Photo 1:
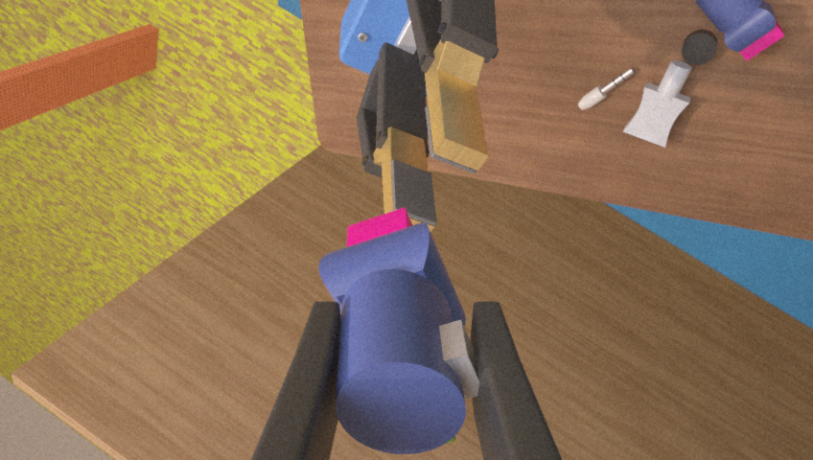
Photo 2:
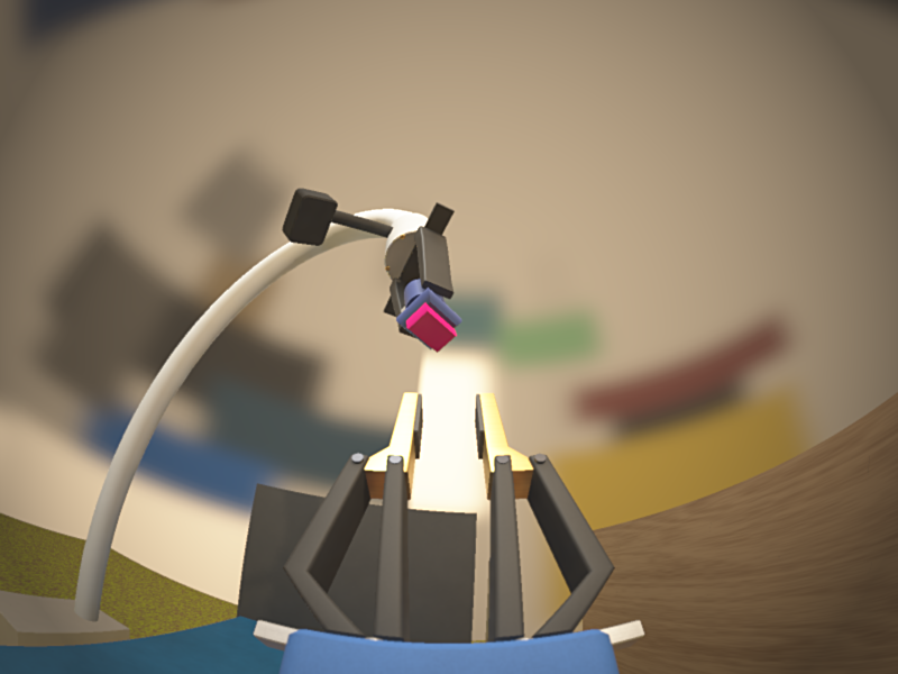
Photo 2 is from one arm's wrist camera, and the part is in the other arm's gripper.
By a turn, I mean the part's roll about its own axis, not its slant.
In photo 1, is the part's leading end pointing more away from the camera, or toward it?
away
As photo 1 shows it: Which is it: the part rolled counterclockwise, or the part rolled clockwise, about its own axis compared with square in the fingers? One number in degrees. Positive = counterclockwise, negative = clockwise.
20.0
